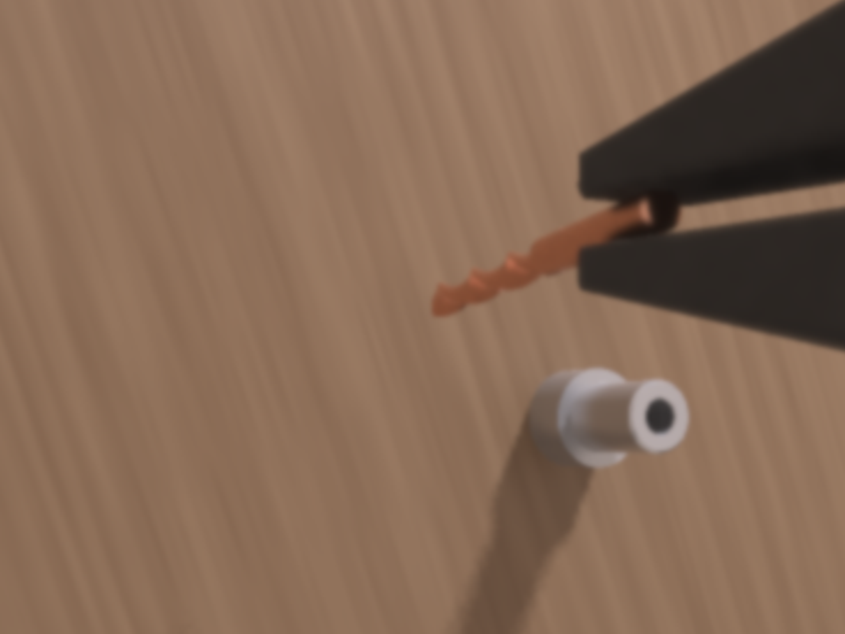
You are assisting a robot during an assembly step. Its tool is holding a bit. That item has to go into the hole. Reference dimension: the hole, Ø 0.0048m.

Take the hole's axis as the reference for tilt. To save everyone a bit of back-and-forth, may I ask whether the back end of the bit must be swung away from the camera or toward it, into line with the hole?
Away
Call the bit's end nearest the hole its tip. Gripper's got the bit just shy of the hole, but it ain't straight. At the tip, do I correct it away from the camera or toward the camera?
Toward
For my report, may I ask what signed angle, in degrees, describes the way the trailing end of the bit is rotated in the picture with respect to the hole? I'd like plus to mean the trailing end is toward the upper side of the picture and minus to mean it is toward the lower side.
+5°
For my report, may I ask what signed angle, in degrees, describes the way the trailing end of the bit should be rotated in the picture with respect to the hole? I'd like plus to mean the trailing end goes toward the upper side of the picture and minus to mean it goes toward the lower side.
-5°
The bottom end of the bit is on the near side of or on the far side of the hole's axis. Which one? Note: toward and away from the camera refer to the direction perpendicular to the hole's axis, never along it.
Near side
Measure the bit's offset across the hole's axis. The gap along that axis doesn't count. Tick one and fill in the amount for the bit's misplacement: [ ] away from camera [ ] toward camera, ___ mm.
Toward camera, 34.2 mm
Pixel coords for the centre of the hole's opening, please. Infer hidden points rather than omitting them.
x=660, y=416
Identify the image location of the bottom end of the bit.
x=439, y=301
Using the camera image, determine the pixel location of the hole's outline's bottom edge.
x=662, y=434
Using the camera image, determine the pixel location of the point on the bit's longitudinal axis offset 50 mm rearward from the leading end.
x=638, y=219
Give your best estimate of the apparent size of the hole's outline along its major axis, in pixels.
36 px
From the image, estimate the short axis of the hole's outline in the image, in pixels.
29 px
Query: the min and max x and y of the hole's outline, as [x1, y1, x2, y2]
[646, 398, 675, 434]
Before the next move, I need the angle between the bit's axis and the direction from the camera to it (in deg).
23 degrees
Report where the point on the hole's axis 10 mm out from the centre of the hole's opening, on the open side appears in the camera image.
x=706, y=415
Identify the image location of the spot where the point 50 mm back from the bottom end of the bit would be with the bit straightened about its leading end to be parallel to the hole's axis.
x=693, y=262
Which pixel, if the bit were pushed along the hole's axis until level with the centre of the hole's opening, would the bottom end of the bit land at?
x=420, y=303
